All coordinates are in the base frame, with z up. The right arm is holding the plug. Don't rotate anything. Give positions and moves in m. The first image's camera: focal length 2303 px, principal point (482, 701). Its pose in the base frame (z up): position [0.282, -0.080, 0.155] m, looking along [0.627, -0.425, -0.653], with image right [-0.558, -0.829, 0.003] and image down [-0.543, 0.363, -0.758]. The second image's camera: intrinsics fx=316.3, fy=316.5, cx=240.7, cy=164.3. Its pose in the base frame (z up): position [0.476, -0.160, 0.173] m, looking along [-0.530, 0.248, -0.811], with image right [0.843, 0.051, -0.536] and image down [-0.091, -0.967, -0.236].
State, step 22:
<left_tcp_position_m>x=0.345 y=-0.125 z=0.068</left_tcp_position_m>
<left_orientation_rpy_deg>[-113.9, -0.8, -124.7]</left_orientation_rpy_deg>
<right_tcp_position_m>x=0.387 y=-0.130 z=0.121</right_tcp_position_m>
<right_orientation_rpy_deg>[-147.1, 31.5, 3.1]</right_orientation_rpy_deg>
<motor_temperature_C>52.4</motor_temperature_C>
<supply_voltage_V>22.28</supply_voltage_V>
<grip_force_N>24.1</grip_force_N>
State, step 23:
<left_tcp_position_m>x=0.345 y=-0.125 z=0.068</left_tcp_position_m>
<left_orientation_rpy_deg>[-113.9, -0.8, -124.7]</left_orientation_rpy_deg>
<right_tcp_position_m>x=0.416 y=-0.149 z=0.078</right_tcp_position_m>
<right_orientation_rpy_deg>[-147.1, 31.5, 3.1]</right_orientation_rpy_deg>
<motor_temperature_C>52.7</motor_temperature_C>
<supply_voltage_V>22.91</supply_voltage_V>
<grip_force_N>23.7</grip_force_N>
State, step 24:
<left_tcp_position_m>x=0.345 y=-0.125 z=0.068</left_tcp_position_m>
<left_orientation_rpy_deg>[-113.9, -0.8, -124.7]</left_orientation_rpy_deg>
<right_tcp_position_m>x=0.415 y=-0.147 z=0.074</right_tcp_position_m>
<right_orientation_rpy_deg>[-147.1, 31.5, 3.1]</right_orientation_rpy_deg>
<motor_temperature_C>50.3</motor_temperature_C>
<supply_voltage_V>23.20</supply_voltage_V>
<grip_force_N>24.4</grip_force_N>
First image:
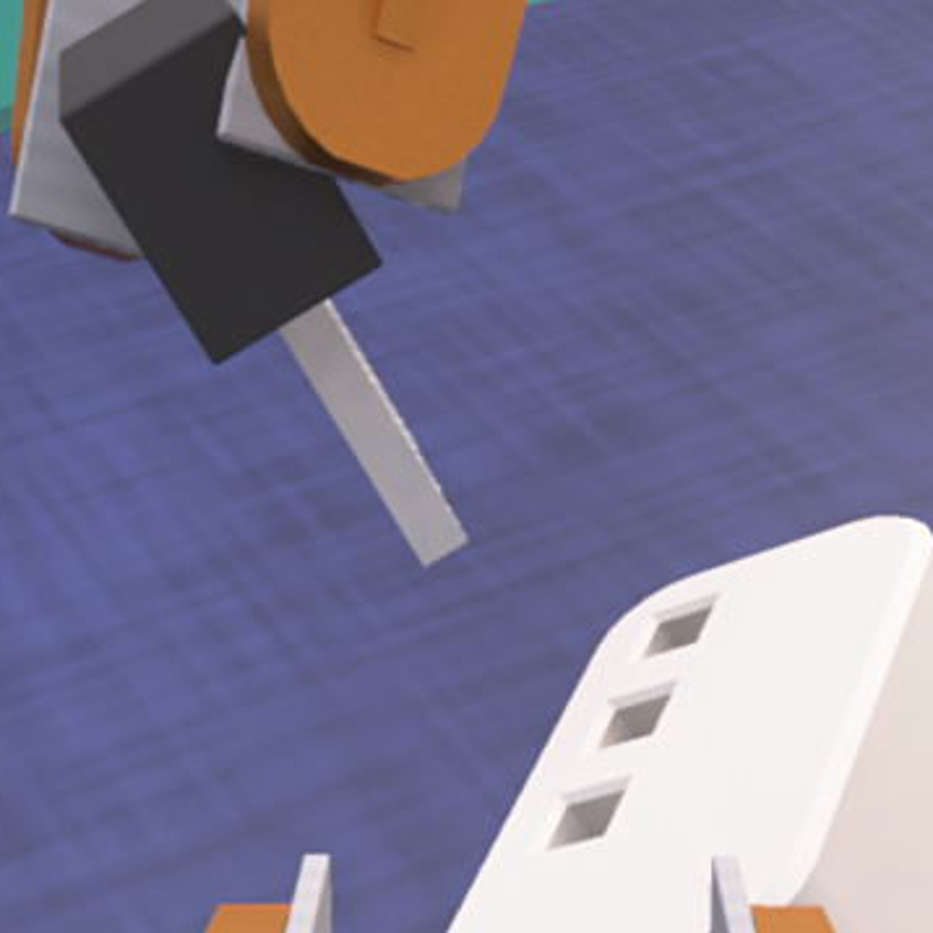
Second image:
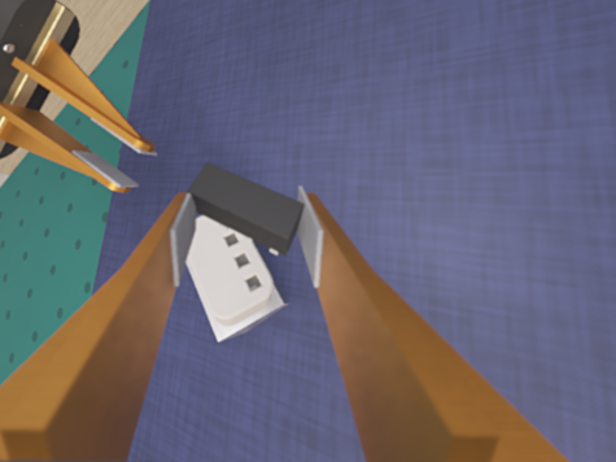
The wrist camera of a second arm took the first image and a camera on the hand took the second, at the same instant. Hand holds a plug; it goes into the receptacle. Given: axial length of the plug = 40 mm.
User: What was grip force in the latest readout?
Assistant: 24.4 N
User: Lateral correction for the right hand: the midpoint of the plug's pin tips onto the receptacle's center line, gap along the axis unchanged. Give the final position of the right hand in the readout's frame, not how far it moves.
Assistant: x=0.412 y=-0.150 z=0.077
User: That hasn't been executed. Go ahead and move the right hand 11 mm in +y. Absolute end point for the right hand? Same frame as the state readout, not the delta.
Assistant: x=0.415 y=-0.136 z=0.074
